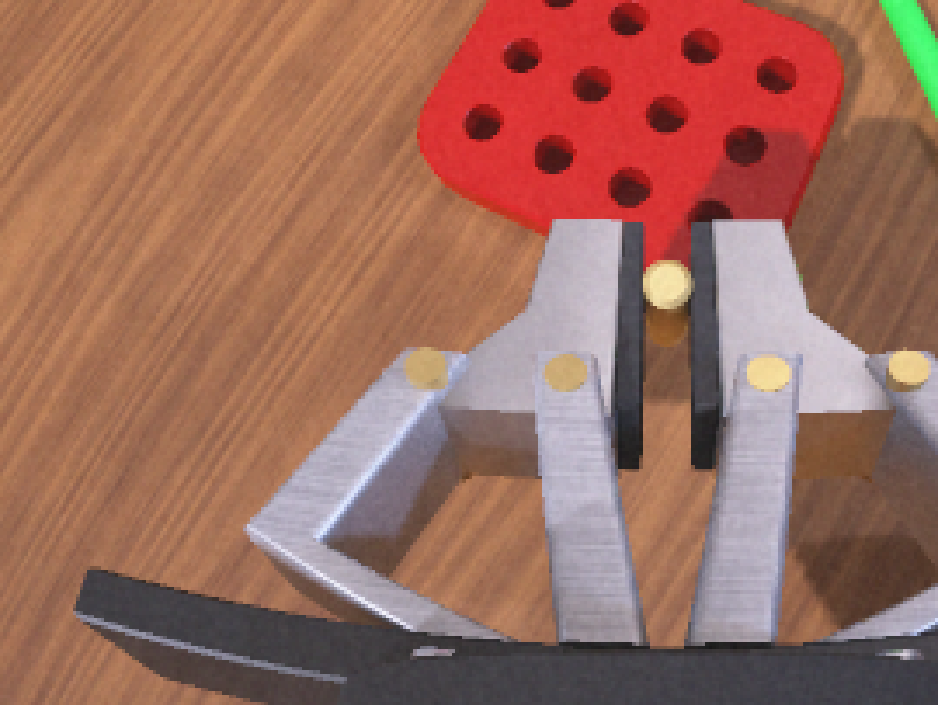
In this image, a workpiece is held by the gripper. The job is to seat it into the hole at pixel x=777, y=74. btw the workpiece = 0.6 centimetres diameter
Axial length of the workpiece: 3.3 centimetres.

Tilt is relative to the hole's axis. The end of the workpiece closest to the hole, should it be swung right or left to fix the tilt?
It should be swung right.

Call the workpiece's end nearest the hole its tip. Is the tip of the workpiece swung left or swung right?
It's swung left.

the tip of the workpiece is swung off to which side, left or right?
left

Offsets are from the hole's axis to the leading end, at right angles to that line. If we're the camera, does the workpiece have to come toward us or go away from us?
away from us

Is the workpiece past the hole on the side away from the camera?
No

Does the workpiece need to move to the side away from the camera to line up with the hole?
Yes

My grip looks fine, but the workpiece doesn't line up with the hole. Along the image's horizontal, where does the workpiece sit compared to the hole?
To the left of it.

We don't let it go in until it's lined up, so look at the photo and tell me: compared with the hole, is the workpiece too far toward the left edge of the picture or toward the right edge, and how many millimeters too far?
Toward the left edge, 18 mm
